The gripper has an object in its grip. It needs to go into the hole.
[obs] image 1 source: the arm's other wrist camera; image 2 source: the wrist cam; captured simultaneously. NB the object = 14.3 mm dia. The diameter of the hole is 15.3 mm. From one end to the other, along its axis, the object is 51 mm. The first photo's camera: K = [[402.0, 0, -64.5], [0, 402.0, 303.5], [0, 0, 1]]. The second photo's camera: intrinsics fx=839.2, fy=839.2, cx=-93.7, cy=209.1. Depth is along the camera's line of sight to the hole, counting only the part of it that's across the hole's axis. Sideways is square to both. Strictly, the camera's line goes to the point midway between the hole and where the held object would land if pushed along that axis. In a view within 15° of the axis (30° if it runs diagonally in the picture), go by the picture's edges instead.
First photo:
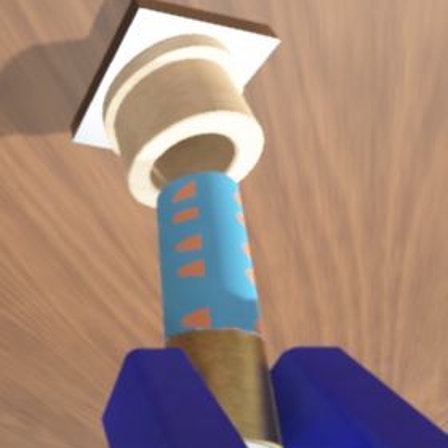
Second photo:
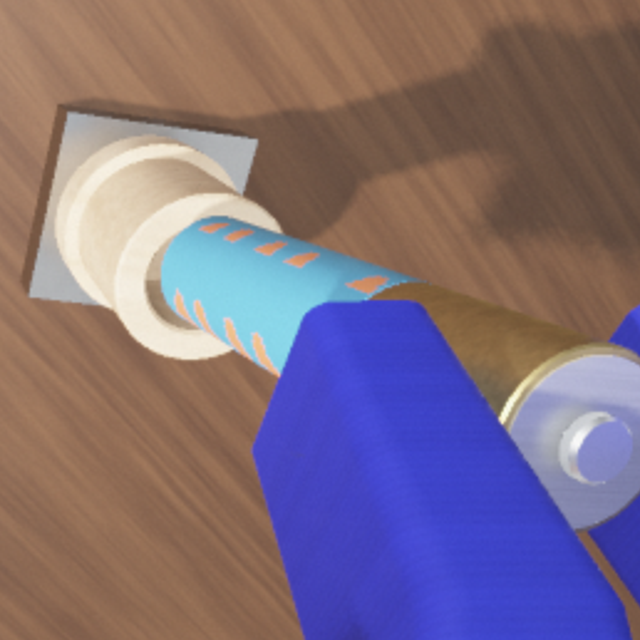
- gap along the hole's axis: 4.6 mm
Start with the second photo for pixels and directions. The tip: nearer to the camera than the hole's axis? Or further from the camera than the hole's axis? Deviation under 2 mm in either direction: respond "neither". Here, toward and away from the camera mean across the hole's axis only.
nearer
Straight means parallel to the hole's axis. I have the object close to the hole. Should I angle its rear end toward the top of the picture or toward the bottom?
Bottom
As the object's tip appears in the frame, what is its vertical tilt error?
Tip tilted down
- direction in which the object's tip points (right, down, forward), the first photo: [0.17, -0.90, 0.41]
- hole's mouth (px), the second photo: (204, 280)
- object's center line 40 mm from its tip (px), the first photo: (216, 384)
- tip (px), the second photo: (211, 270)
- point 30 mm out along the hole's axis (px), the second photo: (325, 396)
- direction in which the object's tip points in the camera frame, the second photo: [-0.17, -0.17, 0.97]
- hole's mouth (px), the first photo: (191, 167)
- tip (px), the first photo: (195, 195)
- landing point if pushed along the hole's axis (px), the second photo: (197, 257)
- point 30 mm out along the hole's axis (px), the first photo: (238, 286)
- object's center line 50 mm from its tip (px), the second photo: (586, 443)
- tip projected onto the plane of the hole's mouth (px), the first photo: (189, 180)
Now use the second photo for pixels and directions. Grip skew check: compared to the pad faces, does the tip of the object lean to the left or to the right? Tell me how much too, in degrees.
left, 10 deg
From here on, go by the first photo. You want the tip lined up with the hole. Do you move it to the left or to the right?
right
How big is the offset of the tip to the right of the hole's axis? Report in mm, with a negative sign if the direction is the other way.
-1.2
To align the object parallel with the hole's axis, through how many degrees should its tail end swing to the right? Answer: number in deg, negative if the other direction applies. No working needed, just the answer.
9
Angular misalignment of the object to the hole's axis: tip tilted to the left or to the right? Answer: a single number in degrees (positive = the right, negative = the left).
9
